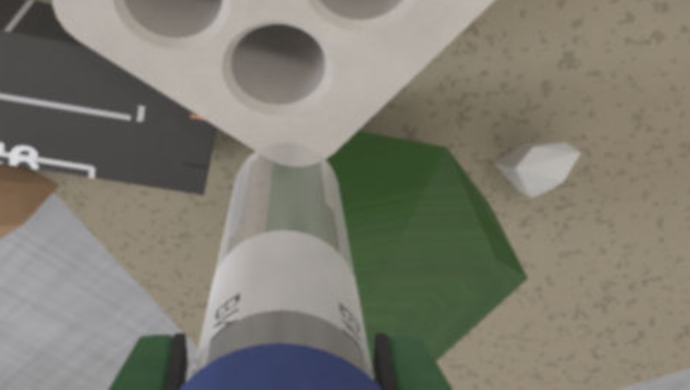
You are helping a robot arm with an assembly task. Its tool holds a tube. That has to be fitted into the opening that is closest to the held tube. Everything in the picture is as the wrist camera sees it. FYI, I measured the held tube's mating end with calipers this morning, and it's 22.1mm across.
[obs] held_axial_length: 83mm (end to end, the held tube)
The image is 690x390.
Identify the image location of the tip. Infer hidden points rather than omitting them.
(286, 191)
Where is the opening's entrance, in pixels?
(278, 69)
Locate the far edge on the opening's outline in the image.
(277, 109)
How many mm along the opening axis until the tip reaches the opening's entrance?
32 mm
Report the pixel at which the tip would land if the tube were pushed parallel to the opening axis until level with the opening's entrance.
(287, 103)
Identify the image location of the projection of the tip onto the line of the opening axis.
(274, 153)
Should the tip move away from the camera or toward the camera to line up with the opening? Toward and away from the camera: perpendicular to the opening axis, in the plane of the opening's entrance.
Toward
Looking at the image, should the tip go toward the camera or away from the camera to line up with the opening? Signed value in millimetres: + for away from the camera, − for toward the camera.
-10
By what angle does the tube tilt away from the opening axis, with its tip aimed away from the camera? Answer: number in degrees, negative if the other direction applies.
+19
